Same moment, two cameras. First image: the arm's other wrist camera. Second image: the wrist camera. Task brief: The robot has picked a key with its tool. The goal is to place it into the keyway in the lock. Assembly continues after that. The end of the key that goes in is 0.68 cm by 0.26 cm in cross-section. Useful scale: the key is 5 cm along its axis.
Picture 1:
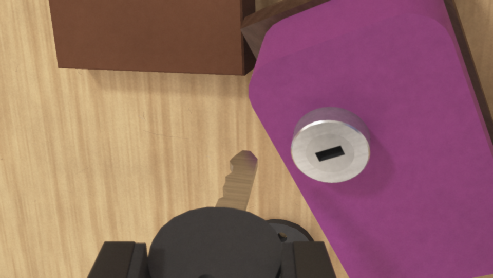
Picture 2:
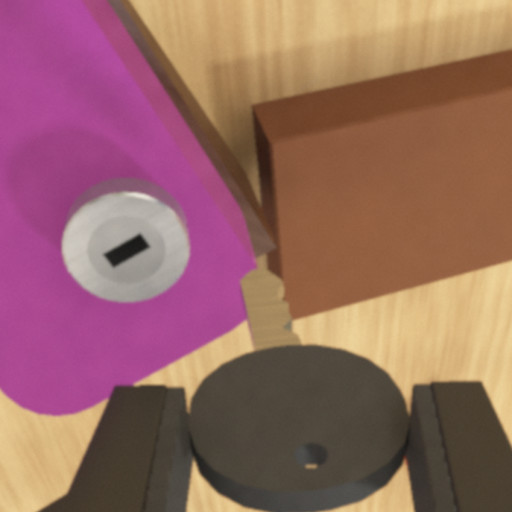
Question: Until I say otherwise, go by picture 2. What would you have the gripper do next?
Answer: Twist the key 27 deg counterclockwise, as seen from its tail end. Shift the key 21.0 mm left and 3.6 mm closer to the camera. Then slide it straight in.
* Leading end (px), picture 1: (246, 154)
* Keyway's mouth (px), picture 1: (329, 153)
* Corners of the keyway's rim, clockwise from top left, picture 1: (314, 152), (340, 145), (345, 154), (319, 161)
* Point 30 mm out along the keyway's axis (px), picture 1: (322, 234)
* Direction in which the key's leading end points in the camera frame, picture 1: [0.18, -0.57, 0.80]
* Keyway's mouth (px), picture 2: (126, 250)
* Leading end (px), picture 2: (258, 275)
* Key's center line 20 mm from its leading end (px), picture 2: (277, 345)
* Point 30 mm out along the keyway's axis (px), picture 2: (124, 353)
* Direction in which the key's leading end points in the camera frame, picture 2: [-0.20, -0.49, 0.85]
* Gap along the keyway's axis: 7.6 mm
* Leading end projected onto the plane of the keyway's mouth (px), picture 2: (252, 254)
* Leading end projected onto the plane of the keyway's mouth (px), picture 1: (251, 137)
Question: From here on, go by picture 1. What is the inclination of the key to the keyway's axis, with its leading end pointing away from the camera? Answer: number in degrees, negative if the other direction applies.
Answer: 1
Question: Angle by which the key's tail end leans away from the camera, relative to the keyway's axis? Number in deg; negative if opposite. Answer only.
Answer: -1
